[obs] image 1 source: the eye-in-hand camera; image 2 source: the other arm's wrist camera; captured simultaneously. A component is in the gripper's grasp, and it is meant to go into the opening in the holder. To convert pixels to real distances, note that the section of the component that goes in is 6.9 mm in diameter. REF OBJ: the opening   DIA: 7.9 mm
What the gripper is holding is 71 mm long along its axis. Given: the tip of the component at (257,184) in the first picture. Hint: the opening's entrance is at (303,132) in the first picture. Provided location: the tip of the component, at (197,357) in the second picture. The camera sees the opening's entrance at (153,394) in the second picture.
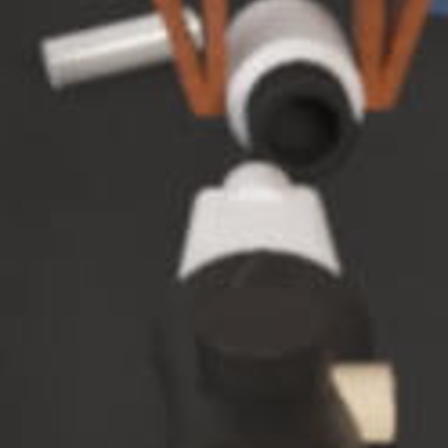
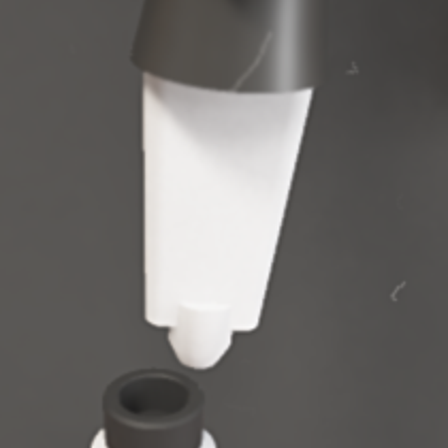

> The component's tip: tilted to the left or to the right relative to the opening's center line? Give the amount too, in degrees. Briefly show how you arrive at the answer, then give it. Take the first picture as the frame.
Tip at (257,184)
30 mm back along its center line: (261,333)
If it were straight, that would be at (283,333)
The difference has a component of 21.1 px to the left
At about 11.78 px/mm, that's 21.1 / 11.78 = 1.8 mm
Its tail end leans asin(1.8 / 30) = 3° that way, so its tip points to the right
=> 3° right

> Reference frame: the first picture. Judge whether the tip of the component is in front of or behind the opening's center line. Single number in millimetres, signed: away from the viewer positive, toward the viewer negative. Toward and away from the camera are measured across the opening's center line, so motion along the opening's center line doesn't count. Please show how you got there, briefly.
The first picture: tip at (257,184), opening at (303,132)
The second picture: tip at (197,357), opening at (153,394)
Let g be the gap along the axis, d the offset away from the first picture's camera, and s the offset to the right in the first picture
s ≈ -5.7 mm
In the first picture it looks 3.9 mm out along the axis: 0.4 g + 0.92 d + 0.04 s = 3.9
In the second picture it looks 4.3 mm out along the axis: 0.82 g + 0.57 d - 0.11 s = 4.3
Solving: g = 1.9 mm, d = 3.6 mm
=> 3.6
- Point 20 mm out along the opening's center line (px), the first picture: (325,218)
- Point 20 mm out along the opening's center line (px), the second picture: (154,227)
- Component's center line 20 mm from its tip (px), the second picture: (215,190)
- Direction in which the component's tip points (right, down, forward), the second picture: [-0.07, 0.82, 0.57]
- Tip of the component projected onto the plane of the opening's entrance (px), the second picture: (196,371)
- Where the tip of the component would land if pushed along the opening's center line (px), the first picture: (255,176)
